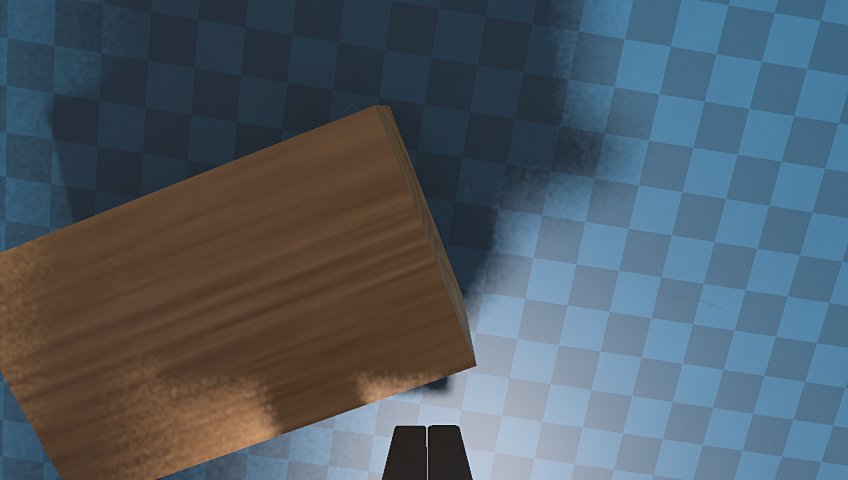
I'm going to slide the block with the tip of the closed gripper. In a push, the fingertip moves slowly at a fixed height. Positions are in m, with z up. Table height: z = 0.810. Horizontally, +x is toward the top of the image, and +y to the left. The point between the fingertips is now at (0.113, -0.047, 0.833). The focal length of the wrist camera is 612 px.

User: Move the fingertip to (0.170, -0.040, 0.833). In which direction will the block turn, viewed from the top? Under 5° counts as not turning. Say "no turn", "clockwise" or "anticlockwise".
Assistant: anticlockwise
